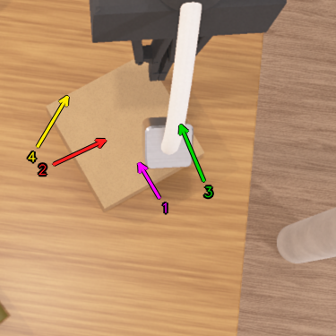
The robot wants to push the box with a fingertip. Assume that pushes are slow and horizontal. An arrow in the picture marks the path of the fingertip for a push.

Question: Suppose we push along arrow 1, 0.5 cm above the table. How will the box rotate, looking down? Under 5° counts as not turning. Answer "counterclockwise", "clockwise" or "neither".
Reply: neither
